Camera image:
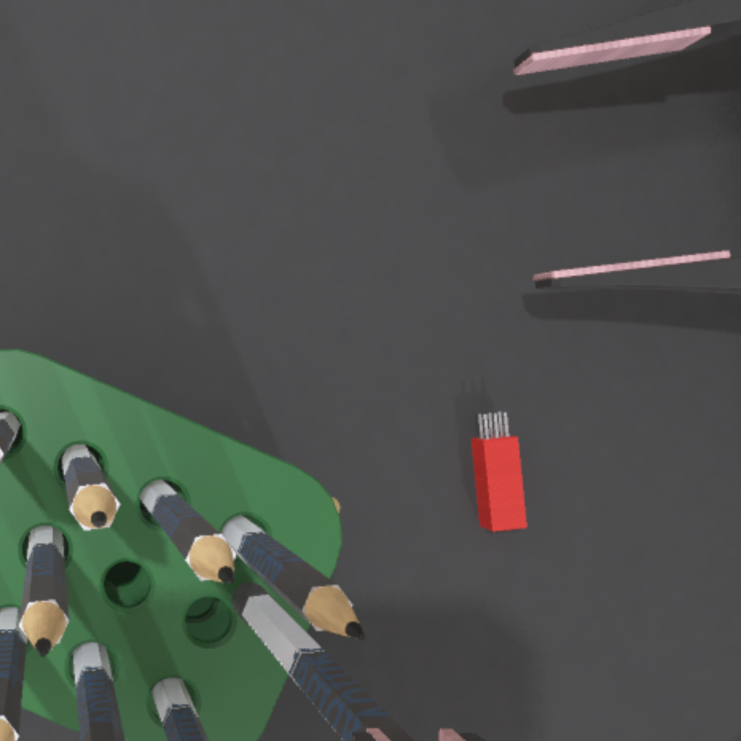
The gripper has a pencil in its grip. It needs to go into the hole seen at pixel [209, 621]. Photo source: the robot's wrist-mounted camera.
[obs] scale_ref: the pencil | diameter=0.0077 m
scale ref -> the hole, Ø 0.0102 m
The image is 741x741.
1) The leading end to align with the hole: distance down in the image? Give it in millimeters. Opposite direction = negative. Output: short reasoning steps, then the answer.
Leading end at x=248, y=598, hole at x=209, y=621
Gap along the axis ≈ 1.1 mm
Pushed straight in, it lands at x=247, y=597
Its miss has a component of 23.7 px up in the image
Scale that way ≈ 4.63 px/mm
Offset = 23.7 / 4.63 = 5.1 mm
=> +5.1

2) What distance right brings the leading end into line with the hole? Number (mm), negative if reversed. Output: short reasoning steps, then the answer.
Leading end at x=248, y=598, hole at x=209, y=621
Gap along the axis ≈ 1.1 mm
Pushed straight in, it lands at x=247, y=597
Its miss has a component of 38.1 px right
Scale that way ≈ 4.64 px/mm
Offset = 38.1 / 4.64 = 8.2 mm
=> -8.2

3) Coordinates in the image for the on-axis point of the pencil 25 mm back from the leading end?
x=282, y=636

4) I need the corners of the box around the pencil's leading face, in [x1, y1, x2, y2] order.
[235, 585, 262, 612]
